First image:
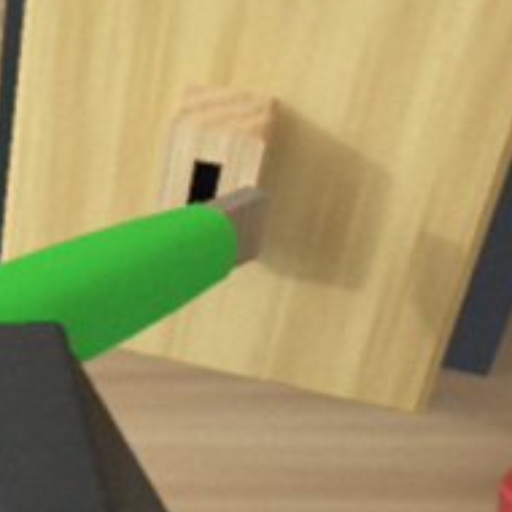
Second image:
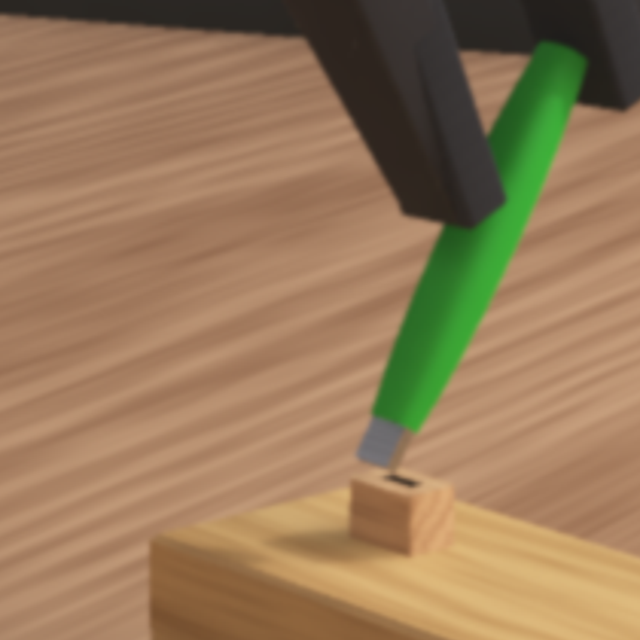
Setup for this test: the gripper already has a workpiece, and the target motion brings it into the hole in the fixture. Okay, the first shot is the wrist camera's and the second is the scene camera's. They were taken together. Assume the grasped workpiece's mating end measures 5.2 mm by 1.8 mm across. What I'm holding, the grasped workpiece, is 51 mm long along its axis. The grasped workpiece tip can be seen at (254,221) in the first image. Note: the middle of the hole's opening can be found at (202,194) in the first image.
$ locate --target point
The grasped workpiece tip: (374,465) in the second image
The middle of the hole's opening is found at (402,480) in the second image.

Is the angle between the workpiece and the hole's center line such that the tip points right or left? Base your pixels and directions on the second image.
Left

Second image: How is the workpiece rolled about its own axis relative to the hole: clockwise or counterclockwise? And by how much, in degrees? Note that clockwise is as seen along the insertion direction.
3.7° counterclockwise

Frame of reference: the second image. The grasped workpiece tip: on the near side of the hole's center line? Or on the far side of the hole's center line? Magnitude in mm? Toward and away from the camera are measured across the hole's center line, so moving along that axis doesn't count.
2.8 mm to the near side

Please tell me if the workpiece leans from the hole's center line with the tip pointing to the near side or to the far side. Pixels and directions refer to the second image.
Near side

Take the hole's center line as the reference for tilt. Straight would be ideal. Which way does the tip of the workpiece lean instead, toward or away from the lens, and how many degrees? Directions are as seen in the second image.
Toward the lens, 22.0°

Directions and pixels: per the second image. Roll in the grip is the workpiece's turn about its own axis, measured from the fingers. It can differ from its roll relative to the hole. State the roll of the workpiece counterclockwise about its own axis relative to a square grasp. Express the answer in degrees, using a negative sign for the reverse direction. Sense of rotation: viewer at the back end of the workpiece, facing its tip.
2.7
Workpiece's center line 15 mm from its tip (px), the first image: (103,287)
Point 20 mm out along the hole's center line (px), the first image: (144,339)
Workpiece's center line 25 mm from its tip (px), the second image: (467,263)
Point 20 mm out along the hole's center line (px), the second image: (404,308)
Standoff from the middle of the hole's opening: 2.7 mm
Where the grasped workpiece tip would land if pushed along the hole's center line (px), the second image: (374,487)
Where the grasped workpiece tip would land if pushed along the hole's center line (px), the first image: (260,203)
